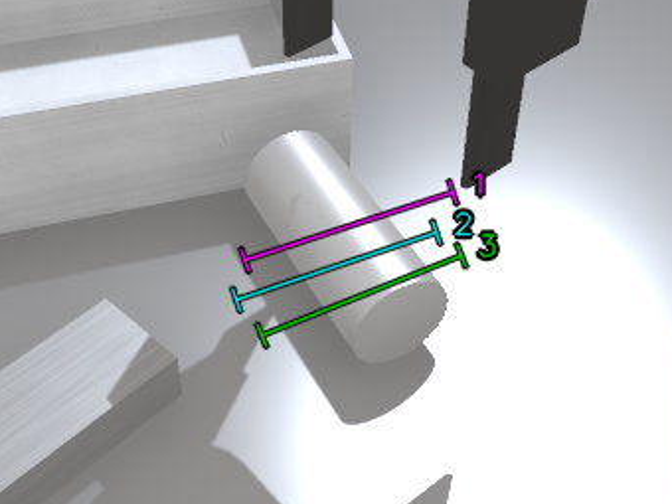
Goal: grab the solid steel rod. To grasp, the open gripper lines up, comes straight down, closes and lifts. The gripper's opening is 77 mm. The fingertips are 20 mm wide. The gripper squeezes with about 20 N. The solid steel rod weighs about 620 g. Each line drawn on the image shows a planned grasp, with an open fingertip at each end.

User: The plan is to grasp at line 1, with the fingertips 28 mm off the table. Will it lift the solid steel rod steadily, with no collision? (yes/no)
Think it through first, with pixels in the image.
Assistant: Open fingertips: (244, 260) and (452, 192)
Way in: clear.
The fingers overlap it by 7 mm from their tips.
They meet a corner or a slope.
That's too steep for friction to hold.
Answer: no
